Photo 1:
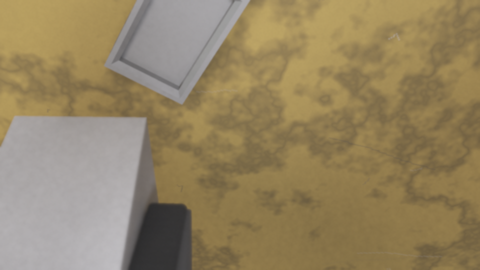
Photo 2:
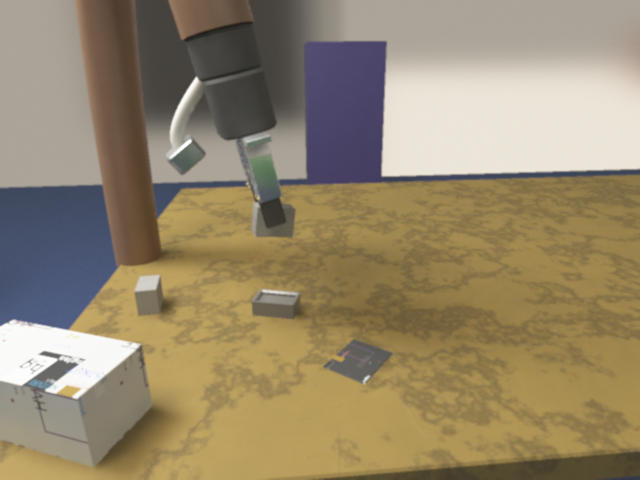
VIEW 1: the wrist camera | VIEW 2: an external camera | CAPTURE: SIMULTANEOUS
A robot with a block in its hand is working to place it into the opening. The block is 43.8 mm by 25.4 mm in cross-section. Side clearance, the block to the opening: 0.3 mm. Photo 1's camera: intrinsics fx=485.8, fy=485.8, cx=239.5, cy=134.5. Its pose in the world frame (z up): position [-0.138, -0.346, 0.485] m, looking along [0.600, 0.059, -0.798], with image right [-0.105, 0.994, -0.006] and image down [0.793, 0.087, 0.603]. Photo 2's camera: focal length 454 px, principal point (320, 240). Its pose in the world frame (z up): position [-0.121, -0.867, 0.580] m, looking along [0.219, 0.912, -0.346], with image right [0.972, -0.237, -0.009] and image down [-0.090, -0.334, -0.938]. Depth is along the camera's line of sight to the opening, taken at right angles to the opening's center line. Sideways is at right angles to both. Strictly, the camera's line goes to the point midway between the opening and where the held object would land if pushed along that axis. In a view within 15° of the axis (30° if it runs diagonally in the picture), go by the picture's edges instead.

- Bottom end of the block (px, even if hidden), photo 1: (100, 185)
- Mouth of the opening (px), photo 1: (173, 34)
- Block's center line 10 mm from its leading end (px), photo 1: (92, 221)
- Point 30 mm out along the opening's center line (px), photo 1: (163, 74)
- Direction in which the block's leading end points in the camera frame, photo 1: [-0.02, -0.71, 0.70]
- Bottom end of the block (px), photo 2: (271, 234)
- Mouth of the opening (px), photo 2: (276, 296)
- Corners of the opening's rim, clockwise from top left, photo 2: (262, 290), (296, 293), (290, 303), (255, 300)
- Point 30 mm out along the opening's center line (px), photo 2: (275, 274)
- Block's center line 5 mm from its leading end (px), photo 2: (272, 229)
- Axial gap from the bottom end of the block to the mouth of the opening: 85 mm
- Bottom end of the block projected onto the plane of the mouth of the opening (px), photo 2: (275, 299)
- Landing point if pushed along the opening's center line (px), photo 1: (155, 26)
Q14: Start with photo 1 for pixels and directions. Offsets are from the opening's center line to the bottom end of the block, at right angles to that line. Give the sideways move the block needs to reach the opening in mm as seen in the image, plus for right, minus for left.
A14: +7 mm
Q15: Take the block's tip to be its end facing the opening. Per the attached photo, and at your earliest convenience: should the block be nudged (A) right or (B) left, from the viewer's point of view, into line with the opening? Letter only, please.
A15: A
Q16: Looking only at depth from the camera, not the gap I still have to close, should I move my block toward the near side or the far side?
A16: Toward the far side.
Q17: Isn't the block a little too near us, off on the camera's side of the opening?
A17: Yes
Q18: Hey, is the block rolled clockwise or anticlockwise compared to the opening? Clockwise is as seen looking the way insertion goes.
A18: Anticlockwise
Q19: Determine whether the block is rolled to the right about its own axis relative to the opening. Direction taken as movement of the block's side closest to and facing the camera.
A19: No
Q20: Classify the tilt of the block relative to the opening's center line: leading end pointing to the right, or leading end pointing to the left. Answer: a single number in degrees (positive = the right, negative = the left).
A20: -4
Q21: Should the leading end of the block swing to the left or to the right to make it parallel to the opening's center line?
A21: Right
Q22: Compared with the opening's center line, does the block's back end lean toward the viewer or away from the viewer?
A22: Away
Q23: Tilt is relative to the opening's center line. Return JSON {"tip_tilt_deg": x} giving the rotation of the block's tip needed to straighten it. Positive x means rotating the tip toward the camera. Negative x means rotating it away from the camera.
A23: {"tip_tilt_deg": -7}
